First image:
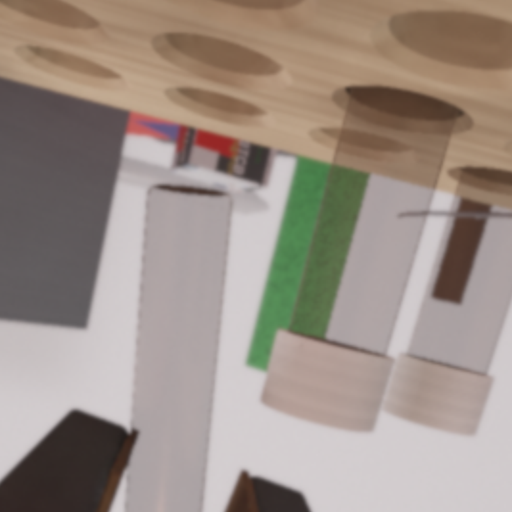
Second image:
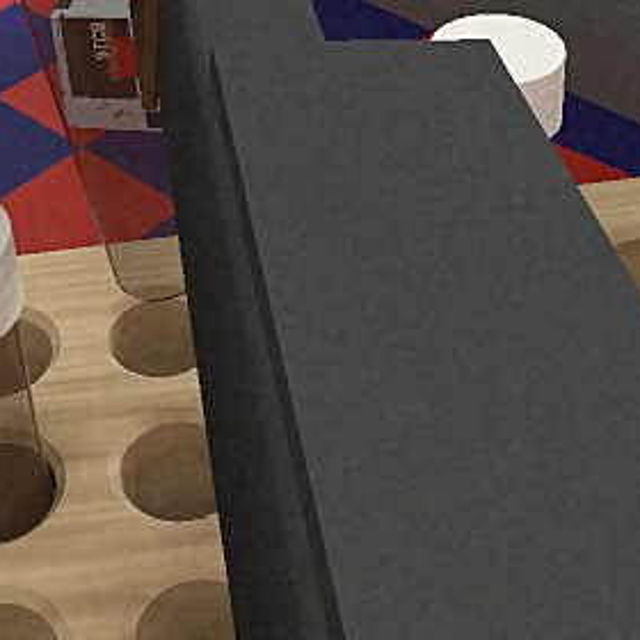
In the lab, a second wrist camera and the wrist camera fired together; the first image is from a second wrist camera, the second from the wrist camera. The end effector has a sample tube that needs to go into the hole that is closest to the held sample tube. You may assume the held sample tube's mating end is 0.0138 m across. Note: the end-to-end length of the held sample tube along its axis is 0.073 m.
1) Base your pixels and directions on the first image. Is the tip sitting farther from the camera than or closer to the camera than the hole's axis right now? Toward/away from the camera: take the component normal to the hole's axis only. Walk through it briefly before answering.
The first image: tip at (190, 190), hole at (220, 108)
The second image: tip at (164, 268), hole at (160, 329)
Let g be the gap along the axis, d the offset away from the first image's camera, and s the offset to the right in the first image
s ≈ -1.7 mm
In the first image it looks 12.6 mm out along the axis: 0.98 g + 0.21 d = 12.6
In the second image it looks 7.9 mm out along the axis: 0.72 g + 0.69 d + 0.03 s = 7.9
Solving: g = 13.4 mm, d = -2.4 mm
Answer: Closer
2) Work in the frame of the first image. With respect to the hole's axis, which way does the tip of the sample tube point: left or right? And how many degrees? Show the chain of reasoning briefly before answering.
Tip at (190, 190)
50 mm back along its center line: (165, 490)
If it were straight, that would be at (125, 484)
The difference has a component of 40.5 px right
At about 5.73 px/mm, that's 40.5 / 5.73 = 7.1 mm
Its rear end leans asin(7.1 / 50) = 8° that way, so its tip points left
Answer: Left, 8 degrees
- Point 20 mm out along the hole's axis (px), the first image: (191, 236)
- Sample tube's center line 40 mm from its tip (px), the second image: (87, 24)
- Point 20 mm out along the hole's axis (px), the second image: (146, 219)
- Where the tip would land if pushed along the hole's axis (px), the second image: (173, 341)
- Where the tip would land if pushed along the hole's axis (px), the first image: (210, 101)
